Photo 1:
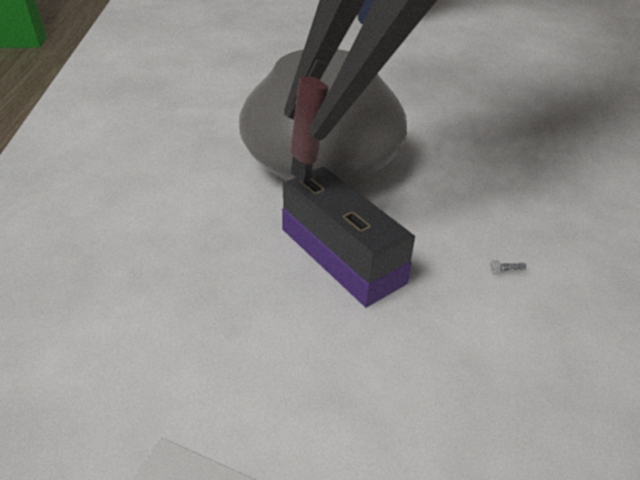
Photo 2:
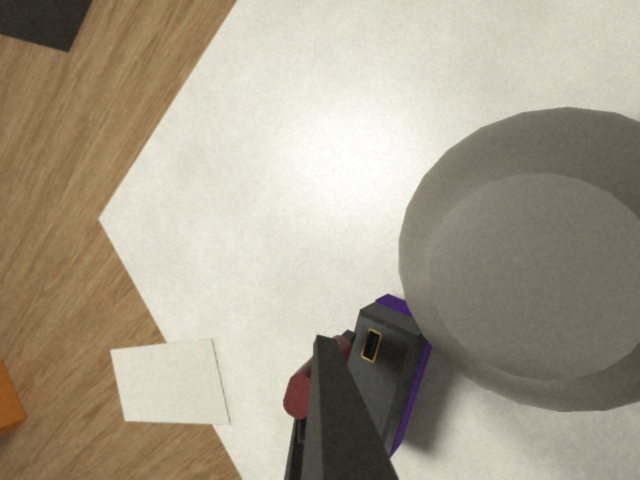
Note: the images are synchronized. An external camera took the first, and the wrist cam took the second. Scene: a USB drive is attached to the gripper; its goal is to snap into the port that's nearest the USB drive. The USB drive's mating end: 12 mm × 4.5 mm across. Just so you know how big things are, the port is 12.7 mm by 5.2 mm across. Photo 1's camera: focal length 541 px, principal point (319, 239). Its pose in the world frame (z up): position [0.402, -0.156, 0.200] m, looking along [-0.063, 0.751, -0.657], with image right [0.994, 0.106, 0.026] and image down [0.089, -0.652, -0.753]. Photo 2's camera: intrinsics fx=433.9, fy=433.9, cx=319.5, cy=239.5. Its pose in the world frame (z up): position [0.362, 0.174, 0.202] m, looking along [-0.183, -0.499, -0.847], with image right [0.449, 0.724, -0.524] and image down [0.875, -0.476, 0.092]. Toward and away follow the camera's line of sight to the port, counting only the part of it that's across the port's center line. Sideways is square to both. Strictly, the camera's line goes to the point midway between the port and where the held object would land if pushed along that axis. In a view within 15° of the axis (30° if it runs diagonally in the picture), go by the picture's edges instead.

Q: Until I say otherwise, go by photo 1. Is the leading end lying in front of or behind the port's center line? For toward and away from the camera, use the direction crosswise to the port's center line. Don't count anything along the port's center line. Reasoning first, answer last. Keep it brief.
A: Photo 1: leading end at (300, 177), port at (311, 185)
Photo 2: leading end at (348, 343), port at (371, 345)
Let g be the gap along the axis, d the offset away from photo 1's camera, and s the offset to the right in photo 1
s ≈ -6.1 mm
In photo 1 it looks 3.6 mm out along the axis: 0.81 g + 0.58 d + 0.01 s = 3.6
In photo 2 it looks 7.6 mm out along the axis: 0.52 g - 0.86 d + 0.03 s = 7.6
Solving: g = 7.7 mm, d = -4.4 mm
Answer: In front

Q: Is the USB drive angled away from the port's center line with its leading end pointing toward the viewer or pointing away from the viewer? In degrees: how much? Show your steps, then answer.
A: If it were straight, the USB drive would be seen about 55° from end-on
It's seen about 61° from end-on
Its tail end leans 61 - 55 = 6° away from the viewer, so its leading end points toward the viewer
Answer: Toward, 6°

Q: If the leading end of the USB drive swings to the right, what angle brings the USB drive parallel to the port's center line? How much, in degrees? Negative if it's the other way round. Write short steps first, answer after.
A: Leading end at (300, 177)
30 mm back along its center line: (308, 122)
If it were straight, that would be at (300, 125)
The difference has a component of 7.8 px to the right
At about 2.12 px/mm, that's 7.8 / 2.12 = 3.7 mm
Its tail end leans asin(3.7 / 30) = 7° that way, so its leading end points to the left
Answer: 7
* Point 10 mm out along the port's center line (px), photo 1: (312, 169)
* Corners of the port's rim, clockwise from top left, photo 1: (300, 181), (308, 177), (323, 189), (315, 192)
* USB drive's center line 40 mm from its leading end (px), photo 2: (310, 383)
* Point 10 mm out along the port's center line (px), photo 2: (360, 352)
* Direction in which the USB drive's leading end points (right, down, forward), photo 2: [0.38, -0.13, 0.91]
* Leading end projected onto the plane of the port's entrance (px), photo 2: (356, 338)
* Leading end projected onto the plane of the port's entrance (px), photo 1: (300, 190)

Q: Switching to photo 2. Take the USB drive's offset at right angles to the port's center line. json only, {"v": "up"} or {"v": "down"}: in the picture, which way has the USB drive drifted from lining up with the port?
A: {"v": "up"}

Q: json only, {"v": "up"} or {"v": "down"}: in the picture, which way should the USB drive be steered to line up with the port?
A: {"v": "down"}
